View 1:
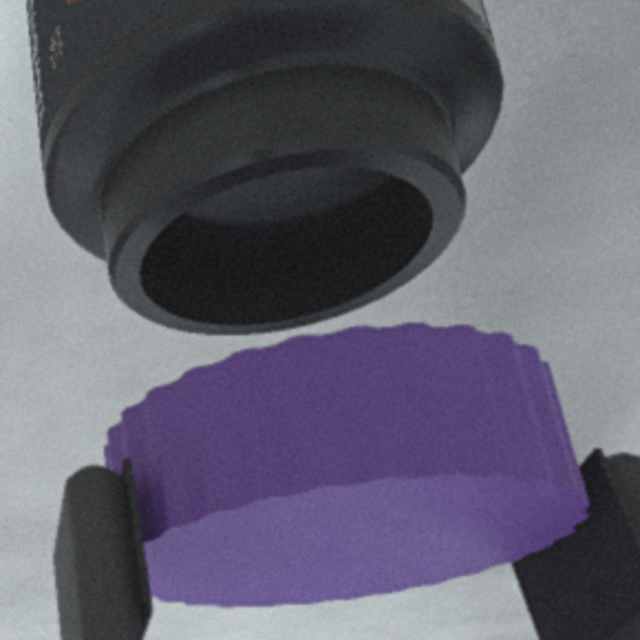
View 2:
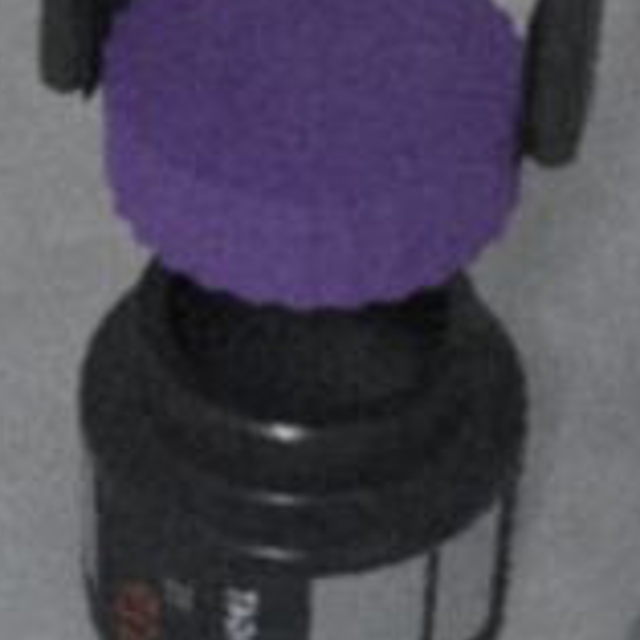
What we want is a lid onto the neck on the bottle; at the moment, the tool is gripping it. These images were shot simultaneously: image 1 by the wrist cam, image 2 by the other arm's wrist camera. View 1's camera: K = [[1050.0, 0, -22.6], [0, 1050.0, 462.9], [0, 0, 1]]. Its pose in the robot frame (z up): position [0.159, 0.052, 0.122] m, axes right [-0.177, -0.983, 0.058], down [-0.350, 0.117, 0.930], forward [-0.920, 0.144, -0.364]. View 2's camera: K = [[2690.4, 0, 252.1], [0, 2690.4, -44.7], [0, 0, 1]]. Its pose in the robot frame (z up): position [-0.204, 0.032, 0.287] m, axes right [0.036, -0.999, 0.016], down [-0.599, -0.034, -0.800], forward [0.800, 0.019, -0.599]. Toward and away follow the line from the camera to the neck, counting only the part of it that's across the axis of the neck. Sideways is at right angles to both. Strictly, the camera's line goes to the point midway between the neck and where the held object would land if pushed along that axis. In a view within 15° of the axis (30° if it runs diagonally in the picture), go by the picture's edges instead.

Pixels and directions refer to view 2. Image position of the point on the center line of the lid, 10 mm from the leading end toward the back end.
[315, 98]

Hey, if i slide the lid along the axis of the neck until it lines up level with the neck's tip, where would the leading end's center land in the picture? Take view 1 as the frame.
[283, 255]

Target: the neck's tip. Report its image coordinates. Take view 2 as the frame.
[306, 304]

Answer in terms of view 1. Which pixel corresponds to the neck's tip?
[281, 256]

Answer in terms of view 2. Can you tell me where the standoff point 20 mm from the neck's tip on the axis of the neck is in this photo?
[311, 184]

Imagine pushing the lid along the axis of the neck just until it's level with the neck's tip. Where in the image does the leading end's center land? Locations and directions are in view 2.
[307, 304]

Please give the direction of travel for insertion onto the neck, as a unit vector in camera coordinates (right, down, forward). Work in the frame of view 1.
[-0.06, -0.93, 0.36]

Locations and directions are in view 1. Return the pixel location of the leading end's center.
[315, 426]

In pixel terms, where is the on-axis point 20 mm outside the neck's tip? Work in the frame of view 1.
[309, 399]

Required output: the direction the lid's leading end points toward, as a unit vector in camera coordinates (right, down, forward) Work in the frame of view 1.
[-0.06, -0.93, 0.36]

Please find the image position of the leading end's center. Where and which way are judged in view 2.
[313, 162]

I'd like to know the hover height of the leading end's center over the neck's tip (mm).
23.5

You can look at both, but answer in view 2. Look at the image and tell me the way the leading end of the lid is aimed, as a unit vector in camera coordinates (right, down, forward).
[-0.02, 0.80, 0.60]

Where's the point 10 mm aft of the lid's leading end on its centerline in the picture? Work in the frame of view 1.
[330, 506]
